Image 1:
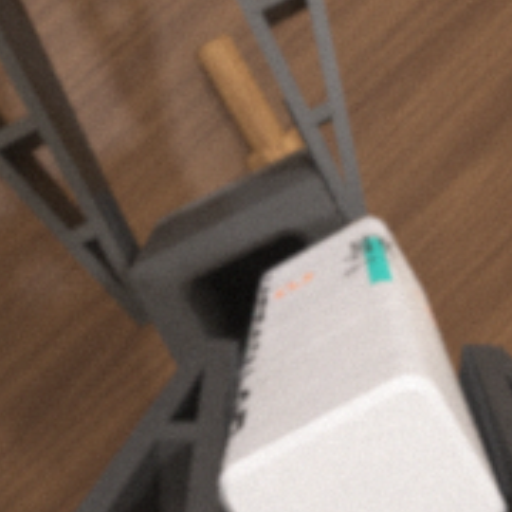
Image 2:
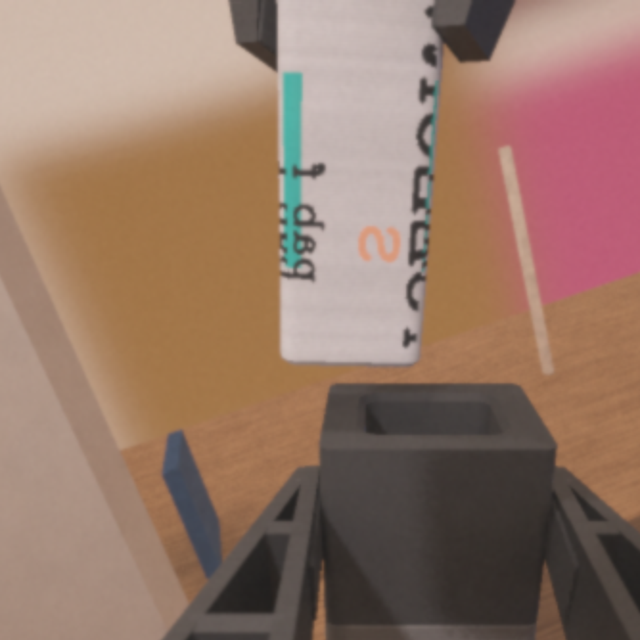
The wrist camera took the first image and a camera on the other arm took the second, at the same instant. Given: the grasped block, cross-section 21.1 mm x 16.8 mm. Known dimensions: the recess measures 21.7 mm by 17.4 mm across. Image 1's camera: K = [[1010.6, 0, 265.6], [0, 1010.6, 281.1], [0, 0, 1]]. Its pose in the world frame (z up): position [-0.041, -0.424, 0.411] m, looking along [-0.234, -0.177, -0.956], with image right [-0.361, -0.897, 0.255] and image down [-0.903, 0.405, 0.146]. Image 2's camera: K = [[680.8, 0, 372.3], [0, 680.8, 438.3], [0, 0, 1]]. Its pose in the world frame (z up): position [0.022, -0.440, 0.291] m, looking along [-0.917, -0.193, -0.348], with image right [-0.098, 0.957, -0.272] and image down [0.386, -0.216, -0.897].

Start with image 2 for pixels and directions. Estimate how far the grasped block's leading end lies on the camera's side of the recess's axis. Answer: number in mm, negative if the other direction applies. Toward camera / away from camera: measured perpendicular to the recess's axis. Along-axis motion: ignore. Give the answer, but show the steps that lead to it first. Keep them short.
Image 2: tip at (349, 351), recess at (430, 412)
Image 1: tip at (342, 291), recess at (262, 305)
Let g be the gap along the axis, d the offset away from image 2's camera, and s the offset to the right in image 2
s ≈ -13.3 mm
In image 2 it looks 9.3 mm out along the axis: 0.94 g + 0.35 d + 0.02 s = 9.3
In image 1 it looks -2.3 mm out along the axis: 0.27 g + 0.86 d + 0.42 s = -2.3
Solving: g = 9.9 mm, d = 0.7 mm
Answer: -0.7
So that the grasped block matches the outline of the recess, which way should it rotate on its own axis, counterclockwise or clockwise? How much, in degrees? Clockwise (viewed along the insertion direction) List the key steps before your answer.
Across its tip, its midline runs from (288, 350) to (409, 352)
Matched to the recess, that would run from (289, 348) to (409, 353)
So it's rolled about 4° counterclockwise
Answer: 4° clockwise
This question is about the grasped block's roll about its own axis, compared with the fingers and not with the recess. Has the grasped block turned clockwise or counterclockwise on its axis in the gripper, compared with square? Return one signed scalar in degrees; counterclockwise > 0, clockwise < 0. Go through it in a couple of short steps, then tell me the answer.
Across its tip, its midline runs from (288, 350) to (409, 352)
Square in the fingers, that would run from (298, 341) to (404, 362)
So it's rolled about 32° counterclockwise
Answer: 32
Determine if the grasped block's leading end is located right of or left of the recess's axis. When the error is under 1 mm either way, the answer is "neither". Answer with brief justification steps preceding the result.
Tip at (349, 351), recess at (430, 412)
Gap along the axis ≈ 9.9 mm
Pushed straight in, it lands at (350, 409)
Its miss has a component of 80.6 px left
Scale that way ≈ 6.08 px/mm
Offset = 80.6 / 6.08 = 13.3 mm
Answer: Left
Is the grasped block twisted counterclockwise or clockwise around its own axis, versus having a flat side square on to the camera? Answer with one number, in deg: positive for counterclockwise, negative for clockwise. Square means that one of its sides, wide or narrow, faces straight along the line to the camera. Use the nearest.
3
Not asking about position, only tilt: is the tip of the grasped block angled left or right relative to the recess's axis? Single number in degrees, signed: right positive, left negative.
-3
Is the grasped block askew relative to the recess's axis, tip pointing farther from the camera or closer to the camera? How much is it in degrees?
1° farther
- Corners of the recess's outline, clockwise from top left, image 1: (178, 288), (298, 229), (345, 322), (227, 378)
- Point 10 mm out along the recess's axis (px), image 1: (262, 323)
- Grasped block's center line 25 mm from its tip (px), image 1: (347, 341)
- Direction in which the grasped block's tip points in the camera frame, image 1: [0.05, -0.25, 0.97]
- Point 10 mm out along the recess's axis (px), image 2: (433, 352)
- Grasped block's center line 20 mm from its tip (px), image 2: (353, 220)
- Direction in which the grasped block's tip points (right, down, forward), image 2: [-0.04, 0.91, 0.41]
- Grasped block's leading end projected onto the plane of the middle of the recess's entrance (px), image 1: (338, 275)
